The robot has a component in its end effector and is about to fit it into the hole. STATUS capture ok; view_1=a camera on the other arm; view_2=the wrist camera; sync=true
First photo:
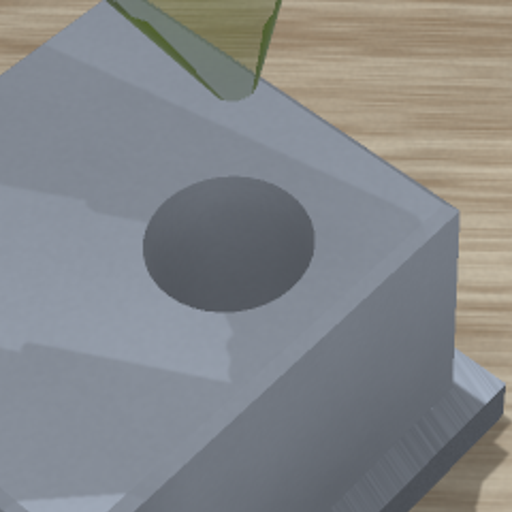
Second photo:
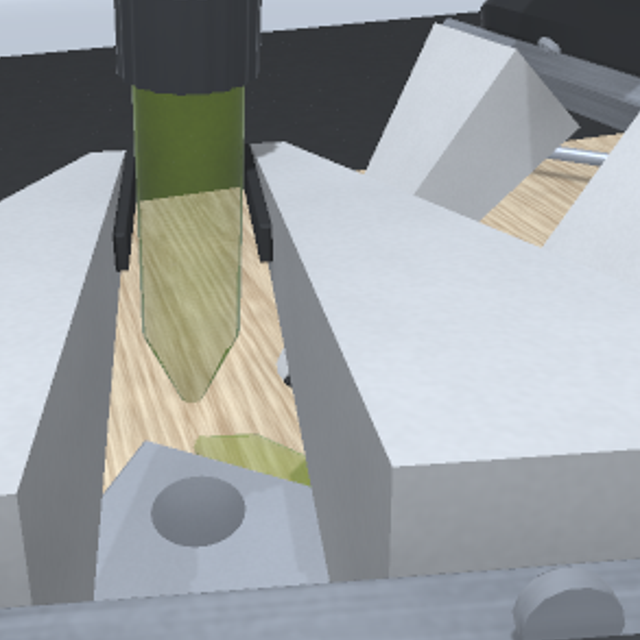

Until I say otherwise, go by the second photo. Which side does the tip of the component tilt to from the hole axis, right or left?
Left

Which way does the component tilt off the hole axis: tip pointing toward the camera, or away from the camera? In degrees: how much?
Away, 6 degrees

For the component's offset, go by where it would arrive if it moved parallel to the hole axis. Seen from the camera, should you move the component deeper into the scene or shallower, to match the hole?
Shallower
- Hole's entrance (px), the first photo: (229,242)
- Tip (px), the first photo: (234,83)
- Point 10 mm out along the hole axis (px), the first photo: (216,173)
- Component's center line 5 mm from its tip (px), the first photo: (221,39)
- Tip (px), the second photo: (191,394)
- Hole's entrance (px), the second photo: (198,509)
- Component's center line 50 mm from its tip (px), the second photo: (189,132)
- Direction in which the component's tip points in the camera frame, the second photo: [-0.01, 0.91, 0.42]
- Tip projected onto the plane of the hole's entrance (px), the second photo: (197,497)
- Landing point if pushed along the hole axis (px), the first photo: (259,248)

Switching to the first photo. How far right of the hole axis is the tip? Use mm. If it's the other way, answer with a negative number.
2.8

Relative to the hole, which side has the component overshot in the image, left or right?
Right
